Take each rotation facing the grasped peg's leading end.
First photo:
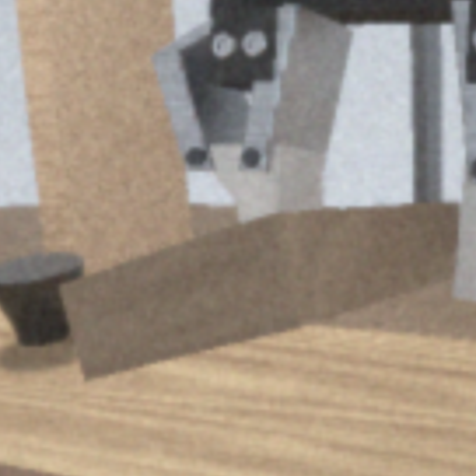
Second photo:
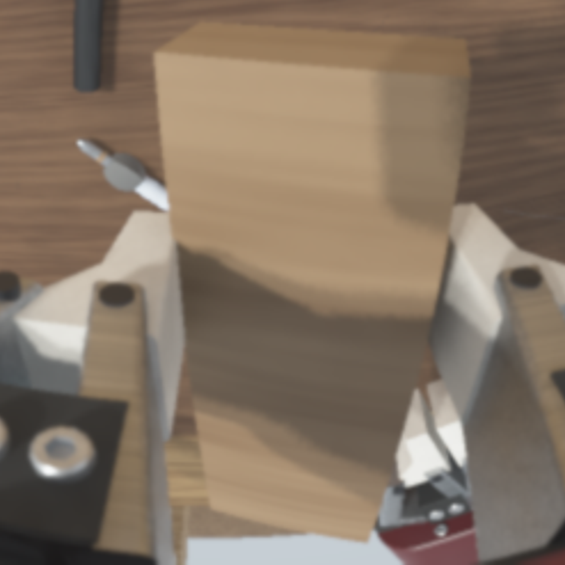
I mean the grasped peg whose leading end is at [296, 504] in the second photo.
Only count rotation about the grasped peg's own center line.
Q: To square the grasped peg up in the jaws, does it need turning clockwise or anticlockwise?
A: clockwise
